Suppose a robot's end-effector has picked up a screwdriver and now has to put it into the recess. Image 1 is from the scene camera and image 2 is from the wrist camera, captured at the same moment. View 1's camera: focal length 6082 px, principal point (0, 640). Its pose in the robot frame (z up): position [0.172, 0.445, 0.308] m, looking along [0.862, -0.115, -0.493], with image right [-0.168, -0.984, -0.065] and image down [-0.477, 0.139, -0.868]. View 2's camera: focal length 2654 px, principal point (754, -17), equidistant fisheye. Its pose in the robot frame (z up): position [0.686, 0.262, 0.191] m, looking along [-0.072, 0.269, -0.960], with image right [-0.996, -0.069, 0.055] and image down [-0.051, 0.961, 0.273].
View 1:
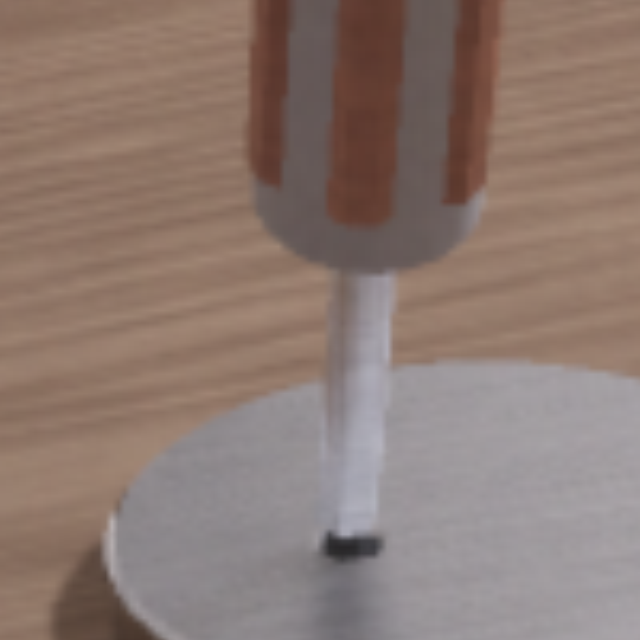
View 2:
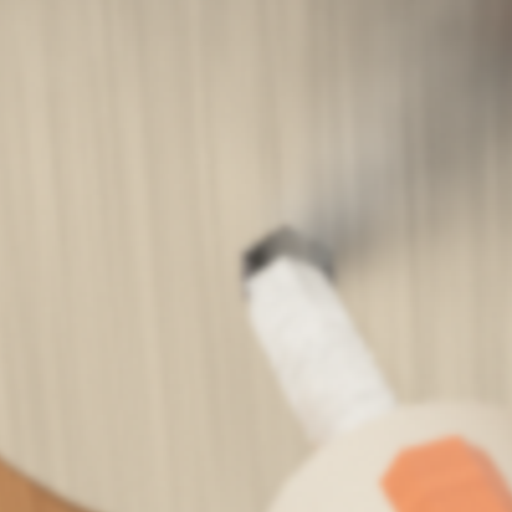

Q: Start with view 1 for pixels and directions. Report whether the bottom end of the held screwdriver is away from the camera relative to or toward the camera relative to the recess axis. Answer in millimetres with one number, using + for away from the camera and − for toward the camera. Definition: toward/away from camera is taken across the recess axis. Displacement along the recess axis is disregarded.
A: 0

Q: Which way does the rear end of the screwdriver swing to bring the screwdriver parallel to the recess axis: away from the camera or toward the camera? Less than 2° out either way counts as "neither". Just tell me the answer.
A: Away

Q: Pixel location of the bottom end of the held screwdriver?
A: (346, 519)

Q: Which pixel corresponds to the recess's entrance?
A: (349, 543)

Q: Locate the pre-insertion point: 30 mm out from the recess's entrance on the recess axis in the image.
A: (338, 279)

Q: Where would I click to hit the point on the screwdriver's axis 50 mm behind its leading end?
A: (369, 153)

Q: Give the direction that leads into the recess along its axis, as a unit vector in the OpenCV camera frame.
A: [0.06, 0.87, 0.49]

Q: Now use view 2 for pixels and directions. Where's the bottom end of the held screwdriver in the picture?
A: (286, 294)

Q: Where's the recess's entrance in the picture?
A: (287, 276)

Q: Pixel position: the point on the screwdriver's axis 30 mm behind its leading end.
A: (378, 468)

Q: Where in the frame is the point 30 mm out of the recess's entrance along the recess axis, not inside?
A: (237, 452)

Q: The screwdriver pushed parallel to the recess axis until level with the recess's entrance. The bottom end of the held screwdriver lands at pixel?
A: (290, 279)

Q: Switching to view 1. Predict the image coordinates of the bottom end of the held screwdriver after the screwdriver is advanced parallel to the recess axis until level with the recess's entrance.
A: (347, 544)
